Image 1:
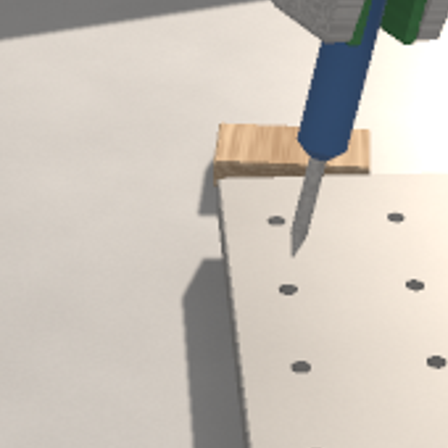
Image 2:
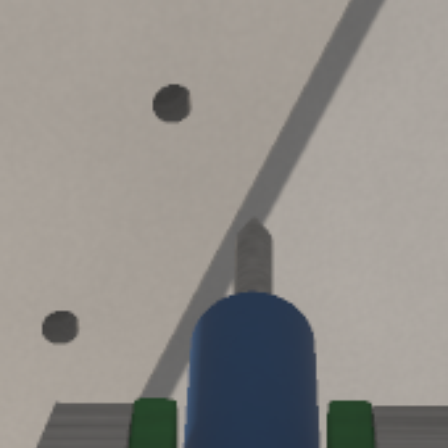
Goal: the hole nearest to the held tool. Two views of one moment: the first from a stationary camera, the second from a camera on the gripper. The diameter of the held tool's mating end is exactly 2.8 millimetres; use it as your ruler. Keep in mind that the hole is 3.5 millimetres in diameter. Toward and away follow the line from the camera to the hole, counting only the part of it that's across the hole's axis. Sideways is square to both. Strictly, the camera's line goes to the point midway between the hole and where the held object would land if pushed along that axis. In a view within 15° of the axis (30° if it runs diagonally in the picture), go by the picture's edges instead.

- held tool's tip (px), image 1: (293, 256)
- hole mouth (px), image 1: (301, 367)
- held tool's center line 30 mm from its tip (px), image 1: (335, 90)
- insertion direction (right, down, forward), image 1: [-0.03, 0.89, 0.46]
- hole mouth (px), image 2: (172, 103)
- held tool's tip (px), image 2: (254, 219)
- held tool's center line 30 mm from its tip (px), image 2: (252, 418)
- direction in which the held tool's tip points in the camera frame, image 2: [0.02, -0.53, 0.85]
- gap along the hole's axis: 23 mm
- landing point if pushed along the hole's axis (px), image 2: (196, 106)
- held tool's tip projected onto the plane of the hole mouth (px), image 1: (289, 369)
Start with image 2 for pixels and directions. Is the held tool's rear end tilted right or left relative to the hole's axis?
left
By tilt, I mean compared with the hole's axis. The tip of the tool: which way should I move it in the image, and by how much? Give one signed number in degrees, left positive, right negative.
11°
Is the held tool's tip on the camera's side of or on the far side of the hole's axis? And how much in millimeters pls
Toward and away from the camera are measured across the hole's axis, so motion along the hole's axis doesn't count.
far side, 1 mm
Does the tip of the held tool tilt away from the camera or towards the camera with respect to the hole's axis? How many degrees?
away, 7 degrees
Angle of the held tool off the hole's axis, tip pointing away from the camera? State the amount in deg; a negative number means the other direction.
7
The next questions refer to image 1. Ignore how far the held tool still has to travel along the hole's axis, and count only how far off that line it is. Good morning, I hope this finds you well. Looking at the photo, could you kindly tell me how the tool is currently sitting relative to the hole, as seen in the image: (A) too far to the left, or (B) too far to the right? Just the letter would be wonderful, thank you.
A
